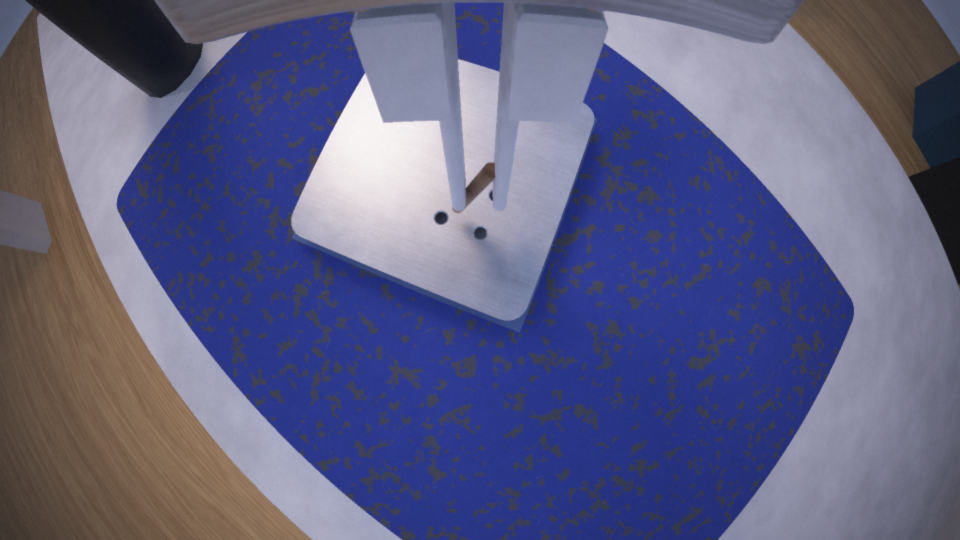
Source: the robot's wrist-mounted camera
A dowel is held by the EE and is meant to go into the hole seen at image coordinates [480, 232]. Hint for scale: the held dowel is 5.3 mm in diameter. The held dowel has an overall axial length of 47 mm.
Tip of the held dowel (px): (457, 207)
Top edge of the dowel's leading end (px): (457, 201)
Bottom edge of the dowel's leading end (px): (457, 213)
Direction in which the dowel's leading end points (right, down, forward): [-0.28, 0.09, 0.96]
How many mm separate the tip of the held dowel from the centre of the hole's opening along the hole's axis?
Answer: Unclear from nearly end-on: roughly 0 to 17 mm. A look from the side would help.
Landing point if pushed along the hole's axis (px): (459, 214)
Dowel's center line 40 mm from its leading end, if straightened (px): (451, 174)
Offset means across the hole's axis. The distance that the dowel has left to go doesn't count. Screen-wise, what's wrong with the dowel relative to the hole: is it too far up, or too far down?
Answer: It's too far up on the screen.
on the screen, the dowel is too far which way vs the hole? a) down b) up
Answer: b
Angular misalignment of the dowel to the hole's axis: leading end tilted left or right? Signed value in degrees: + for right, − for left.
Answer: -16
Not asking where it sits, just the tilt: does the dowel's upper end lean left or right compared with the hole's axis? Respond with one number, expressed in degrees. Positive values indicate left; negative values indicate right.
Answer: -16
